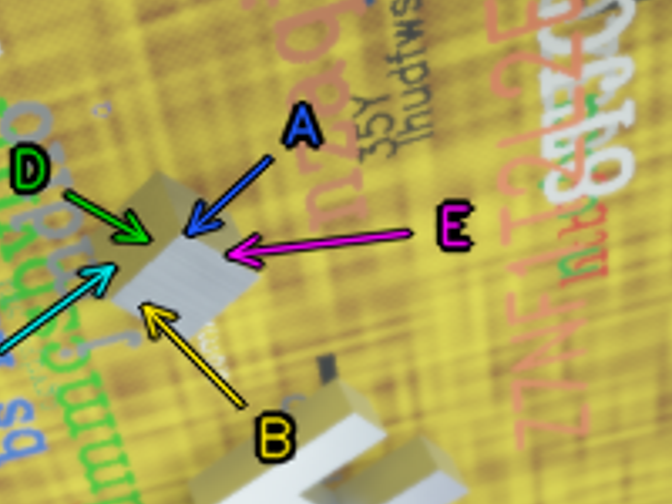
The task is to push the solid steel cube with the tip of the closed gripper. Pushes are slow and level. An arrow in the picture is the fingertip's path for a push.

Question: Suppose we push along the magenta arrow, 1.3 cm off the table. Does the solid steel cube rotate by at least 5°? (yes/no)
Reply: no
